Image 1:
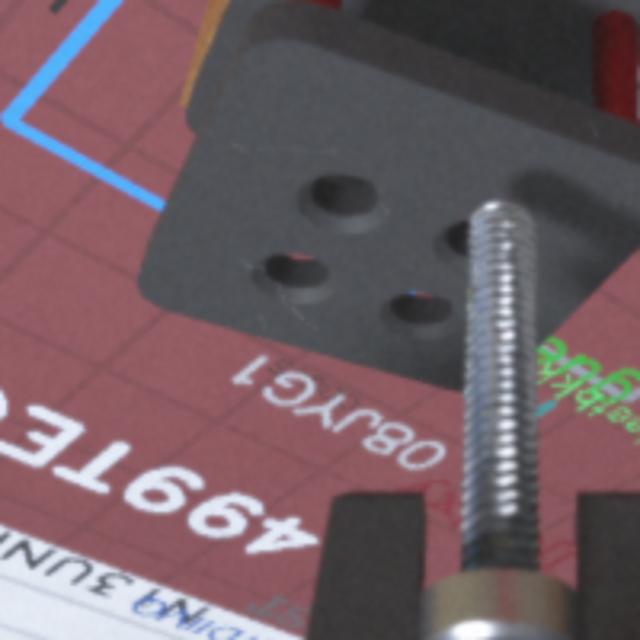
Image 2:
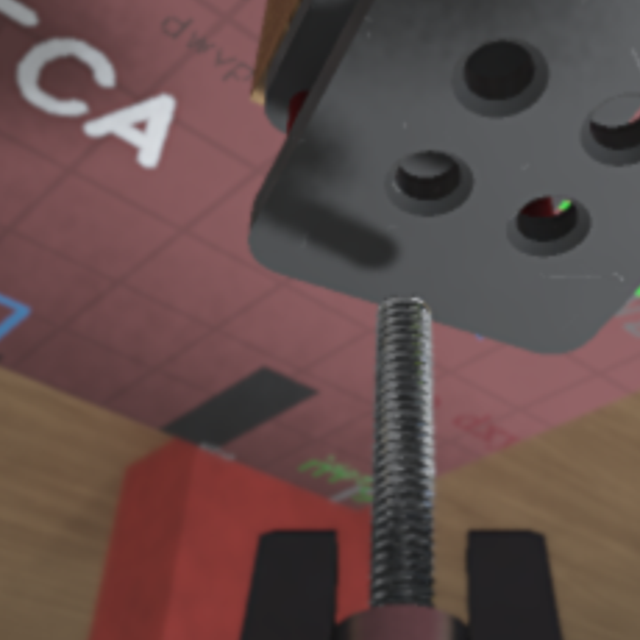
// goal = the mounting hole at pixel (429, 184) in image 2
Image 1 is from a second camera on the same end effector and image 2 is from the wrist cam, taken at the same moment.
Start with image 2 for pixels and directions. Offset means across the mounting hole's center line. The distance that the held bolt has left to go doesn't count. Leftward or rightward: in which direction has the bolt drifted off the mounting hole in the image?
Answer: Leftward
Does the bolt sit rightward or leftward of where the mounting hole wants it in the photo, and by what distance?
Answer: Leftward, 3.4 mm
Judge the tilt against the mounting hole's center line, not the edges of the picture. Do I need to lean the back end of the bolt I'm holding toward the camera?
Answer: Yes.
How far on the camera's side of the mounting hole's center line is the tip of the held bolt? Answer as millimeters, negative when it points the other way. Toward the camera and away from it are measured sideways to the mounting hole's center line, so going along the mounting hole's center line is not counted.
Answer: -12.5
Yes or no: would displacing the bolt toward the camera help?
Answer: Yes
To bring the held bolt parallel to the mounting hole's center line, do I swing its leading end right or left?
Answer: Left
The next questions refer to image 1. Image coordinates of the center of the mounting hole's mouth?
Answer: [477, 248]
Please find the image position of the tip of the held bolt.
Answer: [502, 221]
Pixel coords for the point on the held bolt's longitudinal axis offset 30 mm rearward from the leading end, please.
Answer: [500, 536]
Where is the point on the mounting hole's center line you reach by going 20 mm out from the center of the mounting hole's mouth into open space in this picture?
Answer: [465, 426]
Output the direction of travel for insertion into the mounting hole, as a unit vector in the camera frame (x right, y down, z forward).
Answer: [0.03, -0.76, 0.65]
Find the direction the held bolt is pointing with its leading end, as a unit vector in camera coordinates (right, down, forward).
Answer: [0.00, -0.73, 0.68]
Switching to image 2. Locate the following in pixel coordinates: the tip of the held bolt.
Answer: [403, 310]
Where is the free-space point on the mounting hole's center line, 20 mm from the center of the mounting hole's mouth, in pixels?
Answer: [439, 332]
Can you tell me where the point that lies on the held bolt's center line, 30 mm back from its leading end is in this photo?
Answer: [402, 577]
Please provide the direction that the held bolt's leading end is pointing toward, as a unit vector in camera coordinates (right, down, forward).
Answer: [0.00, -0.73, 0.68]
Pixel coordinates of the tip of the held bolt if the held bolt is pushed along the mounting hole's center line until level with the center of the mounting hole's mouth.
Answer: [402, 269]
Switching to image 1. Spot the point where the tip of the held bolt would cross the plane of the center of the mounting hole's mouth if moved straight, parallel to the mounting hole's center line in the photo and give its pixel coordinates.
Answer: [505, 168]
